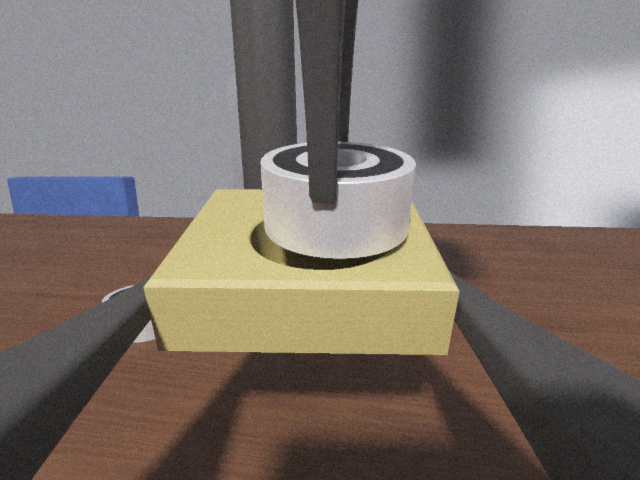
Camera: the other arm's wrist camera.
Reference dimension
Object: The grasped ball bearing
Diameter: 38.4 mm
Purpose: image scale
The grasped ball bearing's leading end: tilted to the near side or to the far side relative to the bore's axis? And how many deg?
0°
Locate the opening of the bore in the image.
[321, 232]
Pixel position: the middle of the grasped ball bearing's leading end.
[336, 224]
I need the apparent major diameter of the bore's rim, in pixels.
144 px
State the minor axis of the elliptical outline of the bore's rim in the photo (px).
62 px
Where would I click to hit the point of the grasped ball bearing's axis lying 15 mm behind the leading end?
[337, 170]
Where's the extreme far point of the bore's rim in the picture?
[323, 206]
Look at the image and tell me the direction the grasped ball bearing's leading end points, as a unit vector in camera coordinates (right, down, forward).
[-0.01, 0.90, 0.44]
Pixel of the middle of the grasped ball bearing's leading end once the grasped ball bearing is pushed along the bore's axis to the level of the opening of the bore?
[335, 232]
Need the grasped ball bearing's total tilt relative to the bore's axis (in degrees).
0°
